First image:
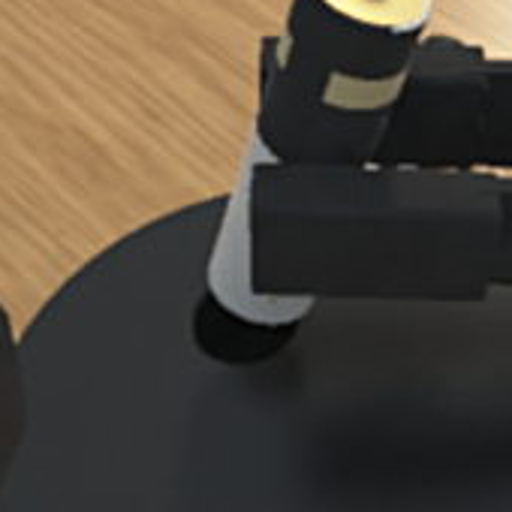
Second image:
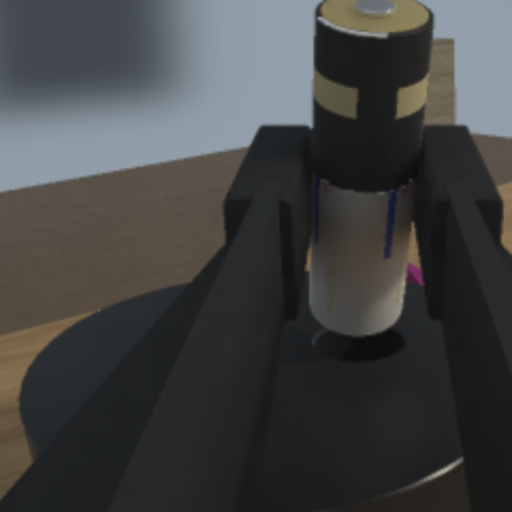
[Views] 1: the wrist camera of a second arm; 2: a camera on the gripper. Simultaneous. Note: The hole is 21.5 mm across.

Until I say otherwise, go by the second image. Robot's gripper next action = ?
Swing the gripped object's rear end 4° to the left and 21° away from the viewer, pivoting on its tip. Move the gripped object 0.5 mm to the right and 5.1 mm away from the viewer. Then slide it straight in.
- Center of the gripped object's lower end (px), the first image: [261, 282]
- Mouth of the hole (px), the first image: [244, 319]
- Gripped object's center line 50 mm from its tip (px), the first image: [332, 84]
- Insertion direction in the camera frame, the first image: [0.04, 0.61, 0.79]
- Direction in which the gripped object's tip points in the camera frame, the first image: [-0.33, 0.65, 0.69]
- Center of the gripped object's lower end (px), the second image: [355, 303]
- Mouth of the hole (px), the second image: [359, 340]
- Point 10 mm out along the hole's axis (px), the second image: [358, 302]
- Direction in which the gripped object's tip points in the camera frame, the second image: [-0.05, 0.87, 0.50]
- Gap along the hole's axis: 11.9 mm
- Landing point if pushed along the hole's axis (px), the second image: [357, 349]
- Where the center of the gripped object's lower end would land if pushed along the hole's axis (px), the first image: [270, 319]

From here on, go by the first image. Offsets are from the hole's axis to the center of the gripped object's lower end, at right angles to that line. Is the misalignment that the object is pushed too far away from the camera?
No
